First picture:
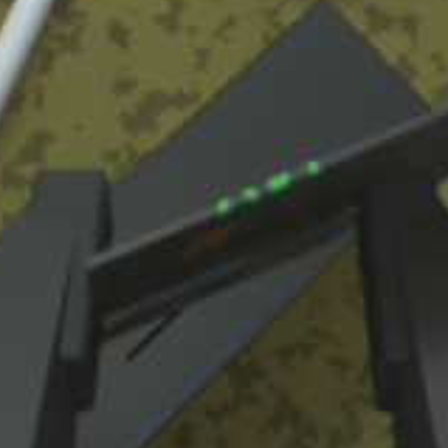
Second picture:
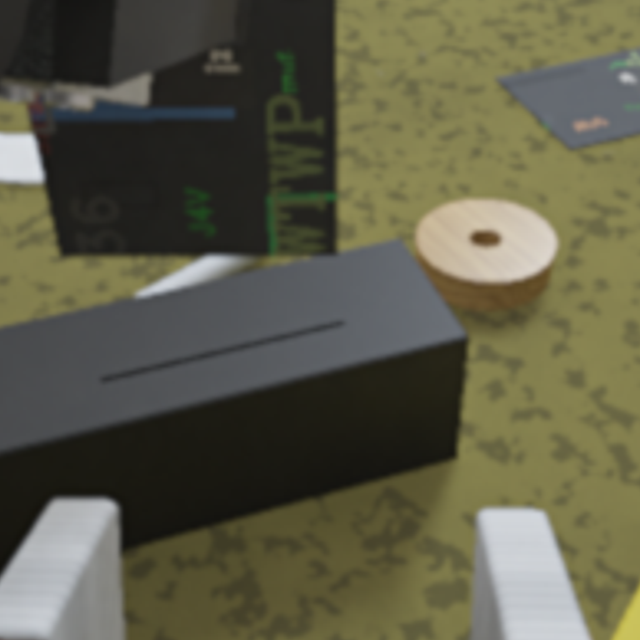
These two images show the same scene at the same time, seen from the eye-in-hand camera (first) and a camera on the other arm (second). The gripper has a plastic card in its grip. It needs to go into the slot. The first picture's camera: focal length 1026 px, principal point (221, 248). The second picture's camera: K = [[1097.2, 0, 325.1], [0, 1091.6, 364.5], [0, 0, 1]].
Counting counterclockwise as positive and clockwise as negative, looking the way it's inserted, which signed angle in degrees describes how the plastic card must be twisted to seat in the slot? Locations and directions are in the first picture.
19.8°
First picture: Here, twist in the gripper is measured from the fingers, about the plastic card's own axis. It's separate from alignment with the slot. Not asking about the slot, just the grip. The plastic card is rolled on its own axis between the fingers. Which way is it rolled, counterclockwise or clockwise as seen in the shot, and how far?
Counterclockwise, 24.5°
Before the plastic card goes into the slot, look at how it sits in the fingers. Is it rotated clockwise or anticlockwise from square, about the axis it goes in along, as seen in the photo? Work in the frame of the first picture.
It's rotated anticlockwise from square.
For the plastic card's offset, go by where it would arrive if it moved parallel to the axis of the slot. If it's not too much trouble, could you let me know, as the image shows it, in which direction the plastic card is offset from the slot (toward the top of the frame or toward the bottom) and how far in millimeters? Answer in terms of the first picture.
Toward the bottom of the frame, 6.6 mm
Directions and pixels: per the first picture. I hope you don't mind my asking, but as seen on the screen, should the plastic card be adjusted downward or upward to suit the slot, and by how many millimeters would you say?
Upward, 6.6 mm
